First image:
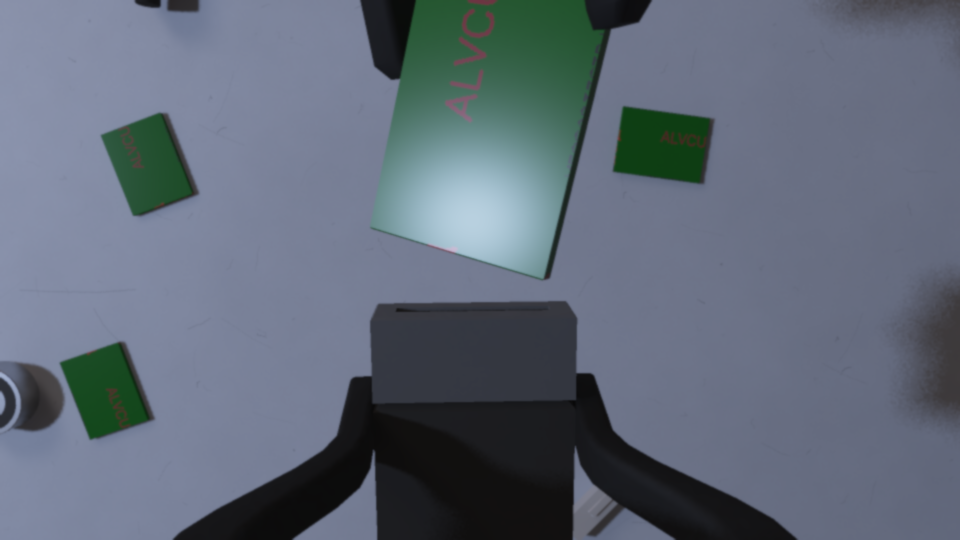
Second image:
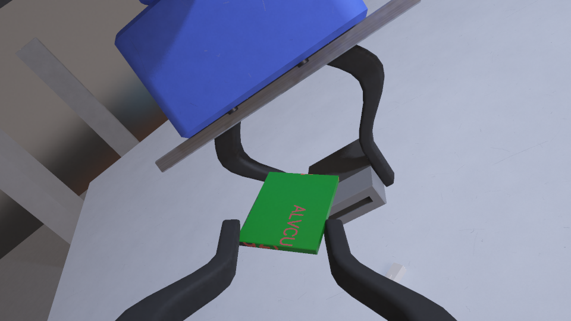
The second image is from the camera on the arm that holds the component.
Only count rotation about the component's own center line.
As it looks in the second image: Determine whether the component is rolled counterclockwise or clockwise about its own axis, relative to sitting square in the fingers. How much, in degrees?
11° counterclockwise
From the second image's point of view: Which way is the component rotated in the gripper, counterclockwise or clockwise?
counterclockwise
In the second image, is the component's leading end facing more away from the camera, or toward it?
away
